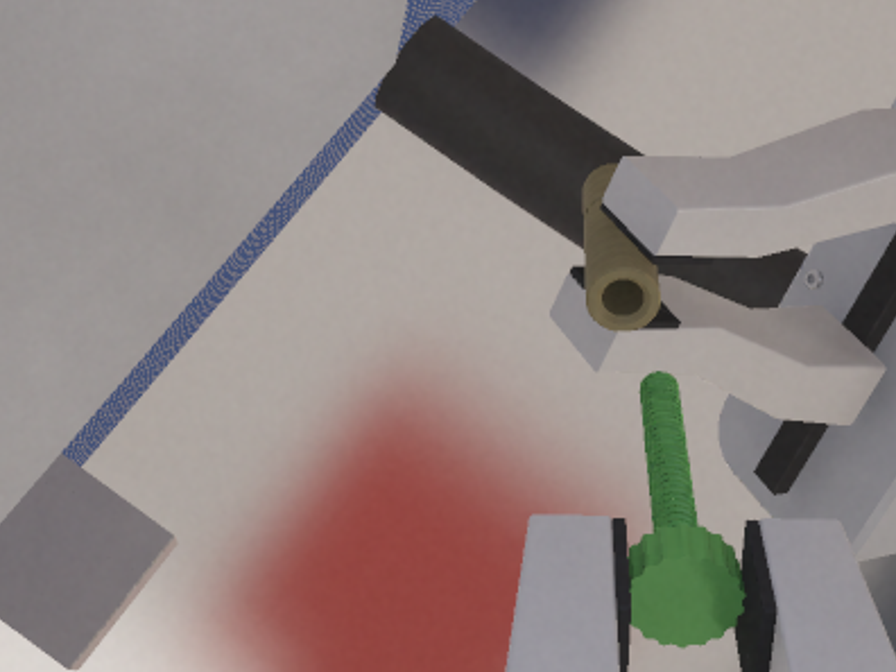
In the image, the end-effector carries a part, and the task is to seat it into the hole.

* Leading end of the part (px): (658, 386)
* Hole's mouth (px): (623, 301)
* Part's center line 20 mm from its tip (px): (668, 469)
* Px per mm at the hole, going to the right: 5.8
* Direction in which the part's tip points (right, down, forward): [0.01, -0.45, 0.89]
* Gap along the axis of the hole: 27.9 mm
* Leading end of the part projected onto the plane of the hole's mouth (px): (647, 294)
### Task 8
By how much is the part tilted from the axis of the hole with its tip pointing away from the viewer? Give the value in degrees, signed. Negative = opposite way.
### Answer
0.0
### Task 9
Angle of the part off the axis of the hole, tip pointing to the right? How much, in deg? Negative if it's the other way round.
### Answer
0.0
